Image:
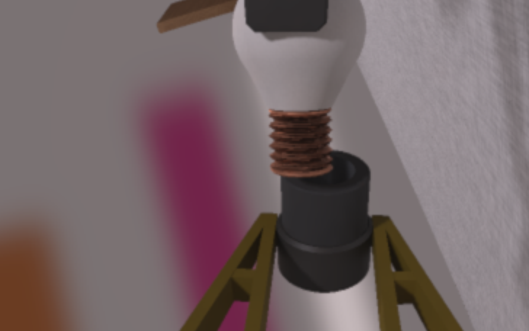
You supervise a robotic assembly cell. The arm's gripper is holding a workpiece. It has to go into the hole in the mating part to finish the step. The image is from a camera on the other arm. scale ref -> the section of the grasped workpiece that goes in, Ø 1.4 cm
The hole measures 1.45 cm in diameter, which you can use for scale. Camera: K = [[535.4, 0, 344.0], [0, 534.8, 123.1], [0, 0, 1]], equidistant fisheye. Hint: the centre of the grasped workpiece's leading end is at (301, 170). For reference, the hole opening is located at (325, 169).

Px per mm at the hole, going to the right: 4.1
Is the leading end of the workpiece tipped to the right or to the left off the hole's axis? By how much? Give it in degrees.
1° right
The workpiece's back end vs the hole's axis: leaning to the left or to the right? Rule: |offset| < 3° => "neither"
neither
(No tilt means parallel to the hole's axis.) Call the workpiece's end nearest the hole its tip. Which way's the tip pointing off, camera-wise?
Toward the camera.
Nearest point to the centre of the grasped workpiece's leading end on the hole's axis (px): (325, 148)
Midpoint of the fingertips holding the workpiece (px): (286, 33)
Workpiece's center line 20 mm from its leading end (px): (299, 78)
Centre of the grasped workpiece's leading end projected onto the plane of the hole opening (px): (301, 191)
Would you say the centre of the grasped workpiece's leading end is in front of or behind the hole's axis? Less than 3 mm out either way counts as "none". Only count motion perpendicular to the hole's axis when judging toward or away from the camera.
In front
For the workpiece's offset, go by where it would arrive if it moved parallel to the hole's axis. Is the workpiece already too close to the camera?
Yes
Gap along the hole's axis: 5.7 mm
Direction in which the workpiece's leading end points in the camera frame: [0.00, 0.99, 0.15]
